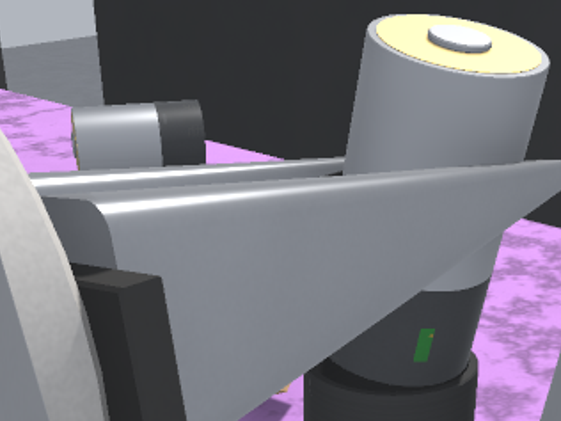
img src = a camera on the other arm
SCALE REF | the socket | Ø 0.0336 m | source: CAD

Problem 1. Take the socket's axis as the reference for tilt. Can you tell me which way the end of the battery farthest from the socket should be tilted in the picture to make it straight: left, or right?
Left
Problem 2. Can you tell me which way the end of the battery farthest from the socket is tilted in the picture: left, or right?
Right
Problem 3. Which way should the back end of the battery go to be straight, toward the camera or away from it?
Away from the camera, by 7.3°.
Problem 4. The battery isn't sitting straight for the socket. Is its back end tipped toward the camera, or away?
Toward
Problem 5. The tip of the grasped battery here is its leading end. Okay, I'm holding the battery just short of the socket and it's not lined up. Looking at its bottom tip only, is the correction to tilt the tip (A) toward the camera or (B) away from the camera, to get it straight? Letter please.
A
